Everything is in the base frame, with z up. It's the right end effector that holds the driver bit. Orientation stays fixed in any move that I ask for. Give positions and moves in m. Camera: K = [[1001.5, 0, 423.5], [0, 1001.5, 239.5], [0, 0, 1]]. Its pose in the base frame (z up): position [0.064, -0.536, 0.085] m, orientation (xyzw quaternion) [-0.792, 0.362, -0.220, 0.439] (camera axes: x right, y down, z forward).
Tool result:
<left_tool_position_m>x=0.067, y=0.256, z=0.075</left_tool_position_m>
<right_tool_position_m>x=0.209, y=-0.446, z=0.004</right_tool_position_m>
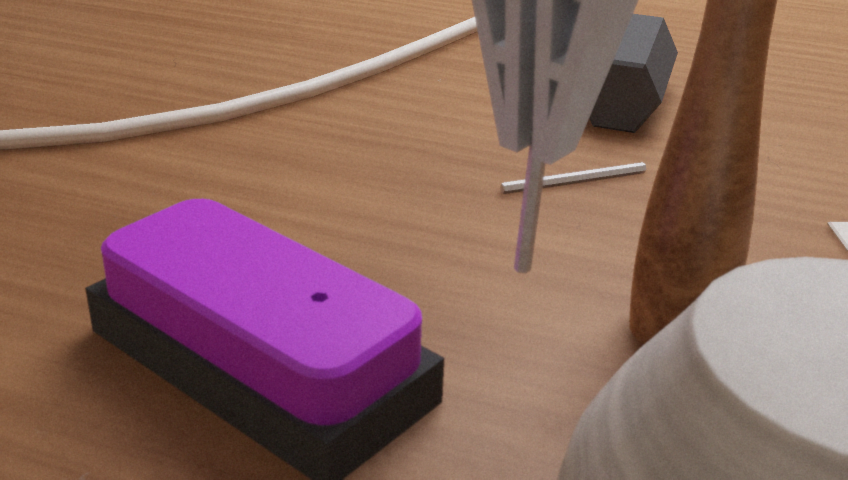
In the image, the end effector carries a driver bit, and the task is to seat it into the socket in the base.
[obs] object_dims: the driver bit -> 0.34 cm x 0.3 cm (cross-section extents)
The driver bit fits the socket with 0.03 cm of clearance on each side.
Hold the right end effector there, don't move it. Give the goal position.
x=0.209, y=-0.446, z=0.004
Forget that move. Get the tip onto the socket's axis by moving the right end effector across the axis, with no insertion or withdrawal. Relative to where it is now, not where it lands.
x=-0.021, y=0.035, z=0.000
